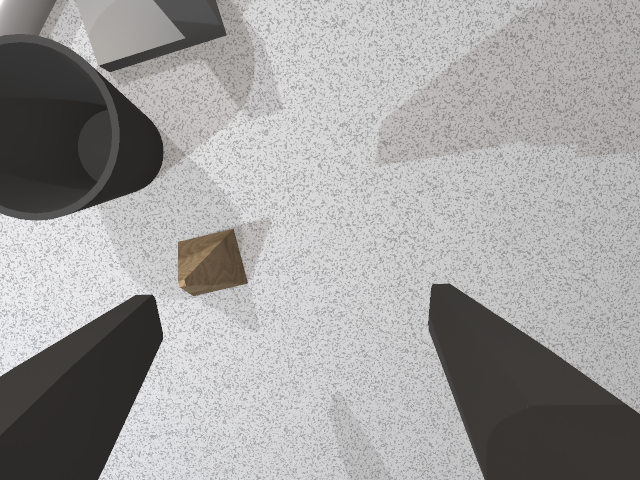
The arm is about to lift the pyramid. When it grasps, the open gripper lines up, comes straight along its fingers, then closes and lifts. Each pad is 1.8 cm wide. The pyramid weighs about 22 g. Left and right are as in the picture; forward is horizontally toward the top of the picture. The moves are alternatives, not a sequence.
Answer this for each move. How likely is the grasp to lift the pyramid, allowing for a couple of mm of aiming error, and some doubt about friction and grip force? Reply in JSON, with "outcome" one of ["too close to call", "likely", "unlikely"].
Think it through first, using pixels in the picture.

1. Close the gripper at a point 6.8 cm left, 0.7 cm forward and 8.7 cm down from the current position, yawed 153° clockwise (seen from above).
Open fingertips: (114, 293) and (256, 212)
Their height above the table: 4.6 cm
Way in: clear.
The fingers overlap it by 0.3 cm from their tips.
They meet a corner or a slope.
That's too steep for friction to hold.
Answer: {"outcome": "unlikely"}

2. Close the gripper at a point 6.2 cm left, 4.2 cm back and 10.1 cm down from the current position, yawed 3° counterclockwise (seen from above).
Open fingertips: (130, 334) and (281, 319)
Their height above the table: 3.1 cm
Way in: clear.
Between the pads: nothing. They close 1.8 cm to the side of it.
Answer: {"outcome": "unlikely"}
